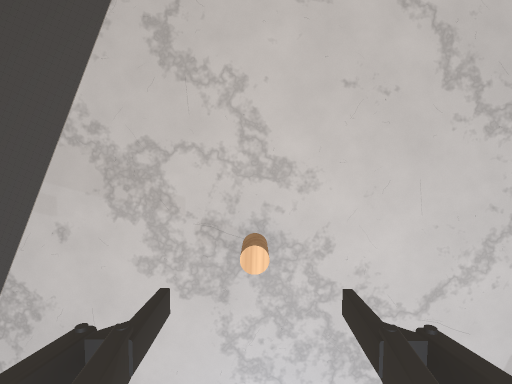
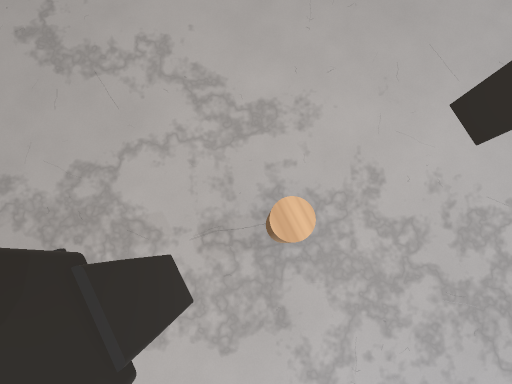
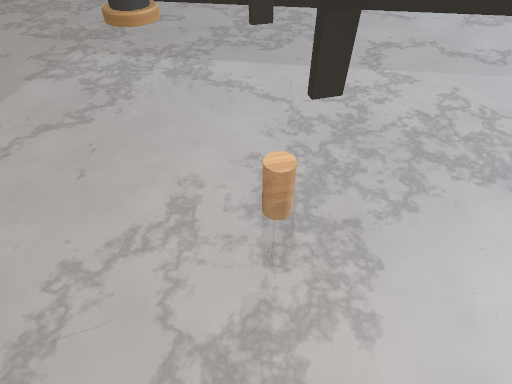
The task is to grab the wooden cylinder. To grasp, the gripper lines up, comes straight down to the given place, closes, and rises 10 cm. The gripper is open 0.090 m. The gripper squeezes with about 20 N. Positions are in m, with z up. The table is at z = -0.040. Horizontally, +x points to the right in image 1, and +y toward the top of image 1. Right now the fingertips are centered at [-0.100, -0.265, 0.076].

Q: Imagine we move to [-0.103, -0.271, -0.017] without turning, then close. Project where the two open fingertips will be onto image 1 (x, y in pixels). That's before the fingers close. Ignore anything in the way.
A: [198, 260] and [306, 260]

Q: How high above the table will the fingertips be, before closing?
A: 0.023 m

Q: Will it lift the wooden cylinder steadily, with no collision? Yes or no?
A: Yes

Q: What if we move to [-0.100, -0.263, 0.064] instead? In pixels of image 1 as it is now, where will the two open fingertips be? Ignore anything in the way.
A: [175, 288] and [336, 289]

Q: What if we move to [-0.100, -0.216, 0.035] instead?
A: [186, 200] and [326, 200]

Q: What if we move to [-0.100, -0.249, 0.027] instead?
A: [190, 247] and [322, 248]

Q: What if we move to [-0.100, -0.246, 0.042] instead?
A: [184, 248] and [327, 248]

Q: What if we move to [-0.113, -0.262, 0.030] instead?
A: [170, 267] and [304, 268]

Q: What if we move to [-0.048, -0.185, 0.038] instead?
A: [267, 151] and [410, 152]

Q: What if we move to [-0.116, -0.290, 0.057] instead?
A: [152, 329] and [305, 330]

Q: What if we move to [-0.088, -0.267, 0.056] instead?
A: [199, 290] and [352, 291]
